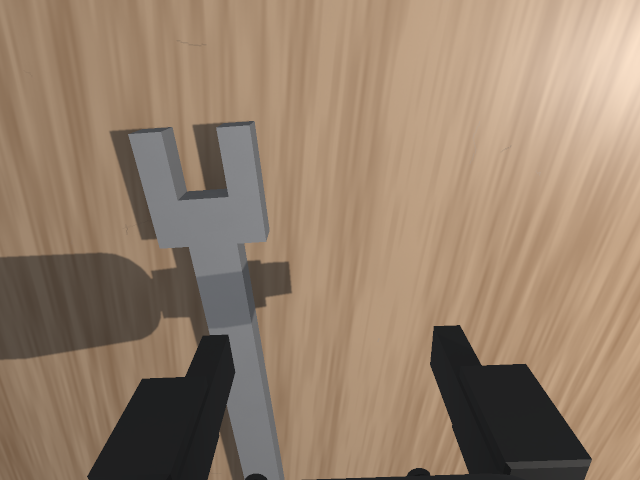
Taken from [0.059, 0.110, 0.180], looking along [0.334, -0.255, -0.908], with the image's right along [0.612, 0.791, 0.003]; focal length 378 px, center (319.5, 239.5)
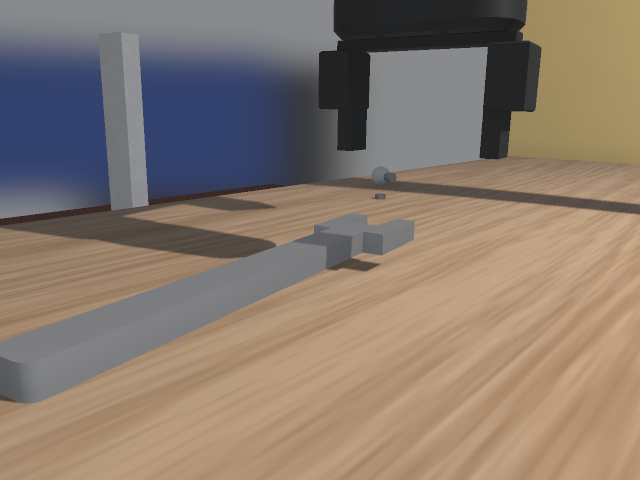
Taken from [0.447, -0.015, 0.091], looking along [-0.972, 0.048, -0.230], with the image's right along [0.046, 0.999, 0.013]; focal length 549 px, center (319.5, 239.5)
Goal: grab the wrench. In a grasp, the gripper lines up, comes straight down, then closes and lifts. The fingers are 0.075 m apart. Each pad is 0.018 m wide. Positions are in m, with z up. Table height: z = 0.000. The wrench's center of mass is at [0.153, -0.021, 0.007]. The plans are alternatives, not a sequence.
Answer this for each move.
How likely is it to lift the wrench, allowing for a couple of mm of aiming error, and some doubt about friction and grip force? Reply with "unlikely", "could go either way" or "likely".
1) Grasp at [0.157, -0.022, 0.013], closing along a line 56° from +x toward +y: could go either way
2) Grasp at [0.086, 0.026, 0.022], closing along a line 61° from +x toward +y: unlikely
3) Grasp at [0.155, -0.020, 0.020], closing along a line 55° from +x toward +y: unlikely
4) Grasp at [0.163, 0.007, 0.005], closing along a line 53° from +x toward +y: unlikely
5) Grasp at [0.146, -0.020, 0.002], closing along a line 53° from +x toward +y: likely
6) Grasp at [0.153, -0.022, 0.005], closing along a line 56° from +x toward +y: likely
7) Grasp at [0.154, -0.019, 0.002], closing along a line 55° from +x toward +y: likely
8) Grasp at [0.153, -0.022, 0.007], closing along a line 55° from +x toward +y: likely
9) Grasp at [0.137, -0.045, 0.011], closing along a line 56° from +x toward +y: unlikely
